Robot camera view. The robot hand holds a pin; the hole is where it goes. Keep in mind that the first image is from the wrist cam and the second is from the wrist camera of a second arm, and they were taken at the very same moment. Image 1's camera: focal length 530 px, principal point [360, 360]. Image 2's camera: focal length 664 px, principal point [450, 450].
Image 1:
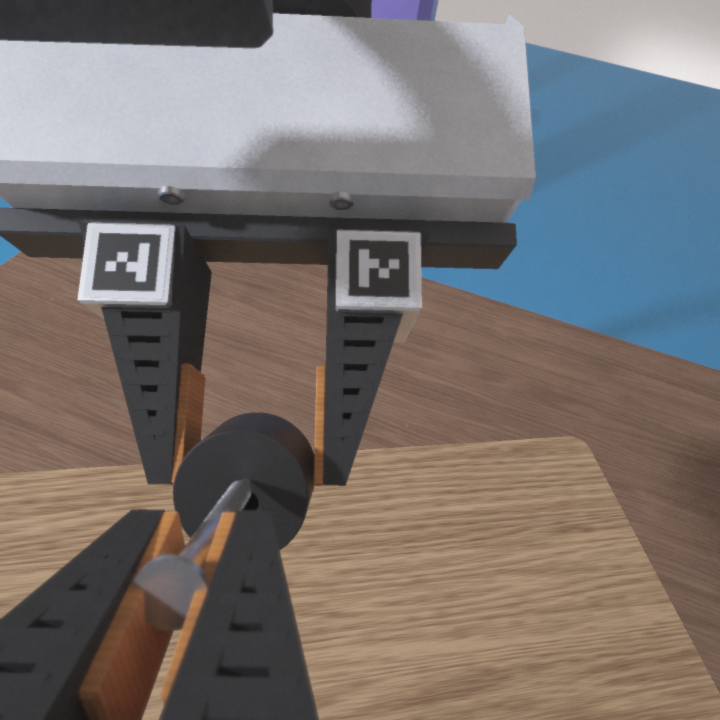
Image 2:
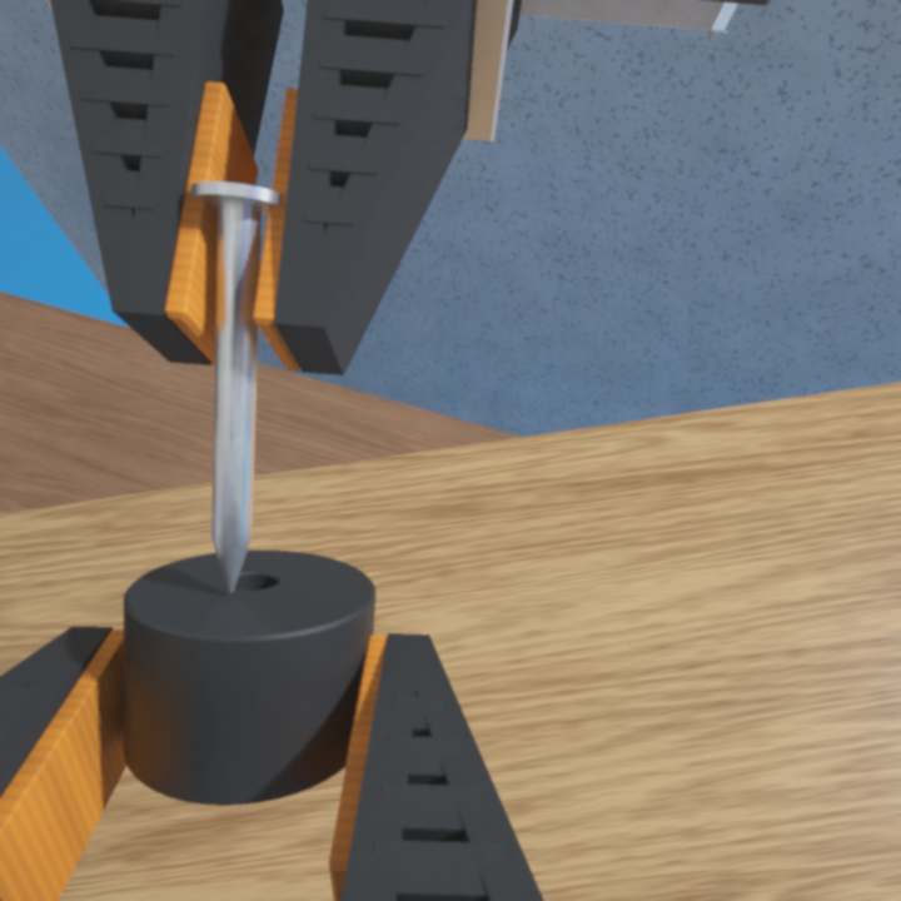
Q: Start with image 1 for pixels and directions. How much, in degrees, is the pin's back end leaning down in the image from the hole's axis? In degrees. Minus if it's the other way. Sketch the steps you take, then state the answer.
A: Tip at [247, 480]
30 mm back along its center line: [193, 560]
If it were straight, that would be at [193, 560]
The difference has a component of 0.0 px down in the image
At about 7.63 px/mm, that's 0.0 / 7.63 = 0.0 mm
Its back end leans asin(0.0 / 30) = 0° that way
Answer: 0

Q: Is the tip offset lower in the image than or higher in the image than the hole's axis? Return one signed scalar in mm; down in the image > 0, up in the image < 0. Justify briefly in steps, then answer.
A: Tip at [247, 480], hole at [244, 504]
Gap along the axis ≈ 0.5 mm
Pushed straight in, it lands at [248, 479]
Its miss has a component of 25.5 px up in the image
Scale that way ≈ 5.29 px/mm
Offset = 25.5 / 5.29 = 4.8 mm
Answer: -4.8

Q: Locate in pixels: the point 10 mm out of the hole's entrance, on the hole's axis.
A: [230, 527]

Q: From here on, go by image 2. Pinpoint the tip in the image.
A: [230, 591]

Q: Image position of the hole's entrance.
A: [252, 580]

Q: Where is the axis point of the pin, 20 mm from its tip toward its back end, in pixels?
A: [235, 390]

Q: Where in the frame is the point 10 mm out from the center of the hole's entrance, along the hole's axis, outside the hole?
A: [255, 488]

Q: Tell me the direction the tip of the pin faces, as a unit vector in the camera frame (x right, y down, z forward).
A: [-0.07, 0.99, 0.15]

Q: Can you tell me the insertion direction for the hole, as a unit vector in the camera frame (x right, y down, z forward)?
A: [-0.07, 0.99, 0.15]

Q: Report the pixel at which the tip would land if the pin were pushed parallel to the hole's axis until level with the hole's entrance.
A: [230, 596]
